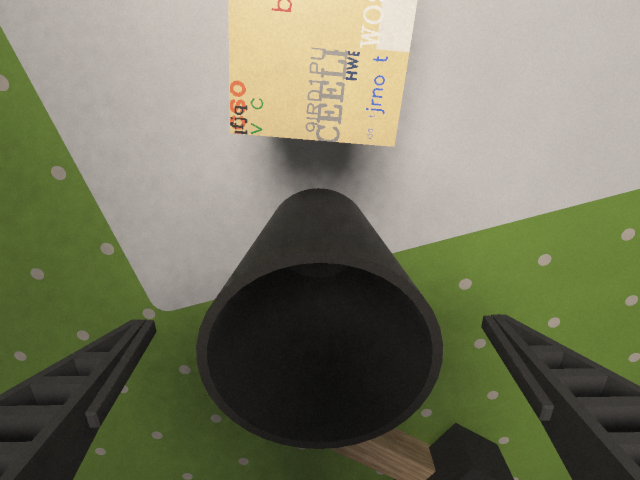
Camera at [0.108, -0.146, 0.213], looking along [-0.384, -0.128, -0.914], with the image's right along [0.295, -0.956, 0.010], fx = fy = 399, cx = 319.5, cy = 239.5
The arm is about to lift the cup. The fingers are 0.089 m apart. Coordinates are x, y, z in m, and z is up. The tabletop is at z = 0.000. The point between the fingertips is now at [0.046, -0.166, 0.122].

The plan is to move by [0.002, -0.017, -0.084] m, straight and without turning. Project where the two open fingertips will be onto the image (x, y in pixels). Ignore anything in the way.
[258, 223] and [447, 221]

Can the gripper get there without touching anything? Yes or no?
No

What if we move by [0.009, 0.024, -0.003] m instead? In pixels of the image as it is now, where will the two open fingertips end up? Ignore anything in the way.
[74, 270] and [410, 265]

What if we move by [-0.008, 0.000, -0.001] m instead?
[153, 345] and [468, 340]

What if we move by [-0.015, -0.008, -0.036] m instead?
[206, 305] and [445, 302]

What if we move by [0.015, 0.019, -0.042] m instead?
[152, 205] and [406, 202]

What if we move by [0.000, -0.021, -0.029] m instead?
[247, 289] and [504, 286]

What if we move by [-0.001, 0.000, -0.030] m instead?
[187, 275] and [446, 272]

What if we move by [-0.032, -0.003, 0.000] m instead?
[152, 410] and [444, 405]

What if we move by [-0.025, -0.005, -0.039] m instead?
[198, 318] and [426, 315]
